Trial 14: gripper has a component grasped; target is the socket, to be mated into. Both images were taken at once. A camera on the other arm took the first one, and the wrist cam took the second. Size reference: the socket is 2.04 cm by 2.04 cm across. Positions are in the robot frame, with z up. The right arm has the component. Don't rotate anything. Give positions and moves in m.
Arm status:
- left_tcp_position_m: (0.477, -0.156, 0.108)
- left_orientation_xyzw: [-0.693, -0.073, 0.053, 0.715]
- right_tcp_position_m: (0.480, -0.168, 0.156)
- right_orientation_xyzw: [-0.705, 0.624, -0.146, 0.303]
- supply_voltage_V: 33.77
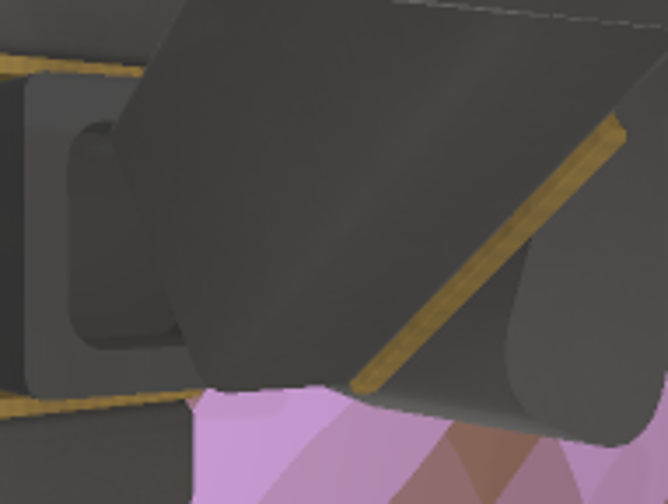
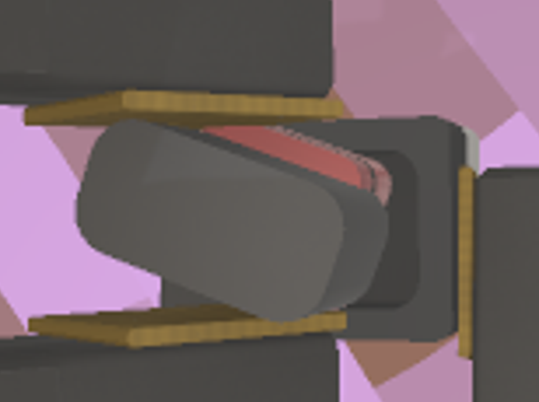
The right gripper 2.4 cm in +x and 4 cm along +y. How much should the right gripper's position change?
(0.024, 0.040, 0.000)
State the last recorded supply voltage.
33.77 V
